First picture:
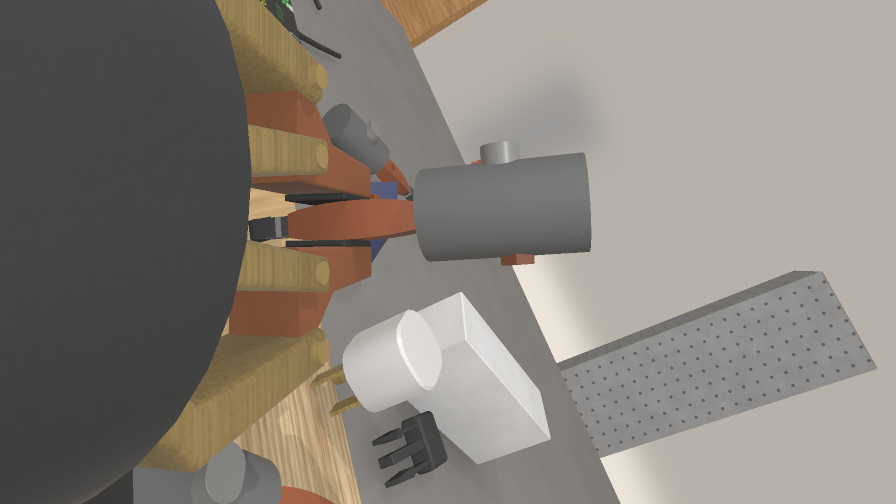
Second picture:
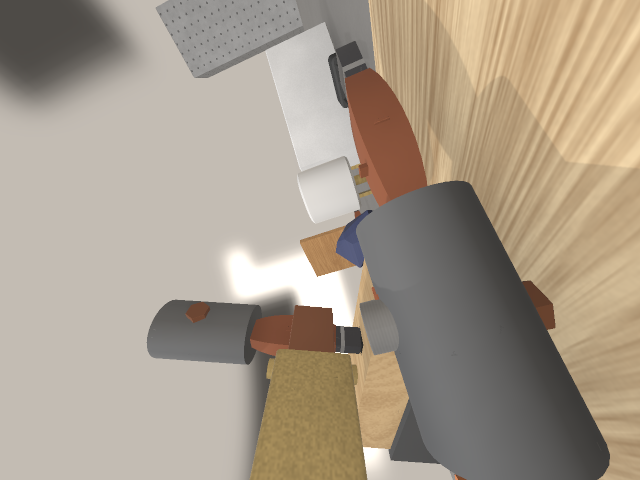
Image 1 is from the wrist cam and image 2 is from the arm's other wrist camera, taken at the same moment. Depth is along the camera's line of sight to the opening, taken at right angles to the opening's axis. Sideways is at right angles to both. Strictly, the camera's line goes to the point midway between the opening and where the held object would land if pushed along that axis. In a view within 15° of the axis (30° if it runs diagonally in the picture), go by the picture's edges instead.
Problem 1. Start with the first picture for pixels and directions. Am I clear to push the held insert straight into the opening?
Not yet. Twist the held insert 10° counterclockwise, as seen from its back end. Then slide it straight in.
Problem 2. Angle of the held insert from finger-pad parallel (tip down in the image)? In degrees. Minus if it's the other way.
3
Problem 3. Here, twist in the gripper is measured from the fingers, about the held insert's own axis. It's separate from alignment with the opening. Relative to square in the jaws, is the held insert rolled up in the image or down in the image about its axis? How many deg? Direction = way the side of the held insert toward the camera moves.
0°
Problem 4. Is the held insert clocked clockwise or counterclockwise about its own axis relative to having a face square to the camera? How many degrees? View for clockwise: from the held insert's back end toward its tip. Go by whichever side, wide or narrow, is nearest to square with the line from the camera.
5° clockwise
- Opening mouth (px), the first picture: [261, 230]
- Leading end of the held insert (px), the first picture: [262, 229]
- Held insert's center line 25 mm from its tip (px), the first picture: [353, 222]
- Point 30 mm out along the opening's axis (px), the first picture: [370, 225]
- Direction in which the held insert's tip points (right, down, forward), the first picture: [-0.97, 0.06, 0.22]
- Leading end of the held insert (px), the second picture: [359, 340]
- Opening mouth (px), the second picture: [360, 340]
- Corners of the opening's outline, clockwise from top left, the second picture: [359, 326], [363, 345], [361, 355], [357, 336]
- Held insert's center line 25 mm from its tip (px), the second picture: [299, 336]
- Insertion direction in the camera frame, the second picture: [1.00, 0.08, 0.01]
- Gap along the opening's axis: 0 mm
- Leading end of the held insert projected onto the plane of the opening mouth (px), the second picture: [360, 340]
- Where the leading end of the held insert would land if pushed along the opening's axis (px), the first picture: [261, 229]
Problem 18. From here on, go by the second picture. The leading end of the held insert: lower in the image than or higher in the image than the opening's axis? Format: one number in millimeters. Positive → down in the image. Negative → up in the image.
0
